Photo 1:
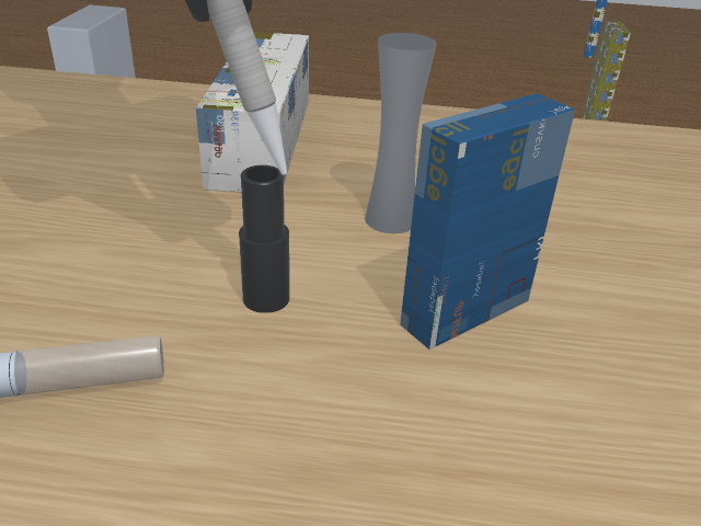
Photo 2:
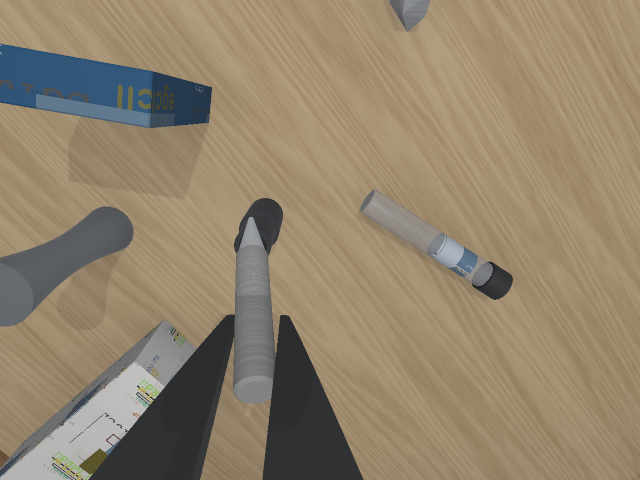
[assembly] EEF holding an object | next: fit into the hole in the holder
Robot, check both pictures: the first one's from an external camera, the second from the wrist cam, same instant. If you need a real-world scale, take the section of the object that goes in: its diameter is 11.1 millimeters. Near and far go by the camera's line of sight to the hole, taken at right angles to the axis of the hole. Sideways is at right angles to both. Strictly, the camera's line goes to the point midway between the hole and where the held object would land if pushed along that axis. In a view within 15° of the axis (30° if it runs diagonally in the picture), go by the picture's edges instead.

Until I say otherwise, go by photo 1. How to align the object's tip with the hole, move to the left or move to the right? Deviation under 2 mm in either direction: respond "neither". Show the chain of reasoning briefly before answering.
Tip at (284, 173), hole at (262, 174)
Gap along the axis ≈ 6.1 mm
Pushed straight in, it lands at (284, 187)
Its miss has a component of 22.2 px to the right
Scale that way ≈ 2.58 px/mm
Offset = 22.2 / 2.58 = 8.6 mm
So: Left
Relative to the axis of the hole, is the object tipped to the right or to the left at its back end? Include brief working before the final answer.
Tip at (284, 173)
50 mm back along its center line: (238, 41)
If it were straight, that would be at (282, 39)
The difference has a component of 45.1 px to the left
At about 2.95 px/mm, that's 45.1 / 2.95 = 15.3 mm
Its back end leans asin(15.3 / 50) = 18° that way, so its tip points to the right
So: Left
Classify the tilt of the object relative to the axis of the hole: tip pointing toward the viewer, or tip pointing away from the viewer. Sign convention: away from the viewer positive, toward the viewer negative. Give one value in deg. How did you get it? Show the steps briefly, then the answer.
If it were straight, the object would be seen about 63° from end-on
It's seen about 74° from end-on
Its back end leans 74 - 63 = 11° away from the viewer, so its tip points toward the viewer
So: -11
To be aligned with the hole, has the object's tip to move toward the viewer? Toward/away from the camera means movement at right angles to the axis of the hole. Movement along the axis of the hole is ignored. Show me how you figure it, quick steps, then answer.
Photo 1: tip at (284, 173), hole at (262, 174)
Photo 2: tip at (251, 218), hole at (252, 246)
Let g be the gap along the axis, d the offset away from photo 1's camera, and s the offset to the right in photo 1
s ≈ 8.6 mm
In photo 1 it looks 0.0 mm out along the axis: 0.89 g + 0.45 d - 0.01 s = 0.0
In photo 2 it looks -10.8 mm out along the axis: 0.33 g + 0.91 d - 0.25 s = -10.8
Solving: g = 6.0 mm, d = -11.7 mm
So: No
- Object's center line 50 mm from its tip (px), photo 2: (253, 298)
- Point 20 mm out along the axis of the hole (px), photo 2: (246, 260)
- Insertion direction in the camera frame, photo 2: [-0.02, -0.29, 0.96]
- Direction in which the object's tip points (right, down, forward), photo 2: [-0.14, -0.59, 0.80]
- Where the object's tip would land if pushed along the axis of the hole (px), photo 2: (252, 215)
